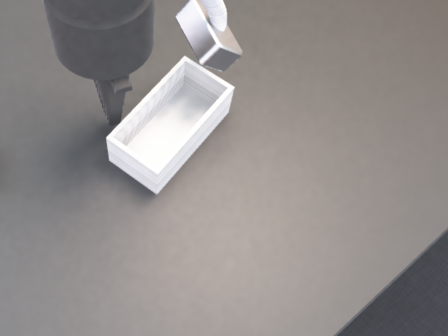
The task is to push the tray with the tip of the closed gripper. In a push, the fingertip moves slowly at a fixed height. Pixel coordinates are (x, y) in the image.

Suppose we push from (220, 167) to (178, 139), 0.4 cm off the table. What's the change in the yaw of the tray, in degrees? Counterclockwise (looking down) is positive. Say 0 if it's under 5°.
0
